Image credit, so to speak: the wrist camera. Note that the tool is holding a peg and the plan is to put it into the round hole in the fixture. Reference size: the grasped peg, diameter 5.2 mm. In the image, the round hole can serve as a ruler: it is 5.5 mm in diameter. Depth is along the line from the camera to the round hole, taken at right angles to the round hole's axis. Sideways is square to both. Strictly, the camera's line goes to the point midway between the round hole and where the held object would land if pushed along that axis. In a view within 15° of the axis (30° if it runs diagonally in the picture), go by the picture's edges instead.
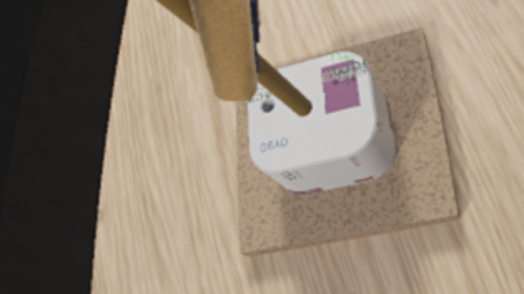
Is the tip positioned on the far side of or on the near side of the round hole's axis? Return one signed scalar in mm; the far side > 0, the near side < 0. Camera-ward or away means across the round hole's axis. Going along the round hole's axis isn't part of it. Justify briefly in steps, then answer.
Tip at (303, 107), round hole at (267, 105)
Gap along the axis ≈ 43.4 mm
Pushed straight in, it lands at (355, 164)
Its miss has a component of 103.0 px to the near side
Scale that way ≈ 2.42 px/mm
Offset = 103.0 / 2.42 = 42.6 mm
Final answer: -42.6
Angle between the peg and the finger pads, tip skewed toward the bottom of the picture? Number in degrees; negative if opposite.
-2
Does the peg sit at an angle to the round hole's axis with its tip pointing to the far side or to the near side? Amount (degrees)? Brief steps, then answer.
If it were straight, the peg would be seen about 35° from end-on
It's seen about 32° from end-on
Its tail end leans 35 - 32 = 3° to the near side, so its tip points to the far side
Final answer: Far side, 3°
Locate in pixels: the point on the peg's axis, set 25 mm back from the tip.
(259, 68)
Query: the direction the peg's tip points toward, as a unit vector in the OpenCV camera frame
[0.42, 0.21, 0.88]
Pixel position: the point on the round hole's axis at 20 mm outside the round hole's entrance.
(241, 80)
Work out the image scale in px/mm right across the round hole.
2.7
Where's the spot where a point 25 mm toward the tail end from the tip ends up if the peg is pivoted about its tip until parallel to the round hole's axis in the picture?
(260, 61)
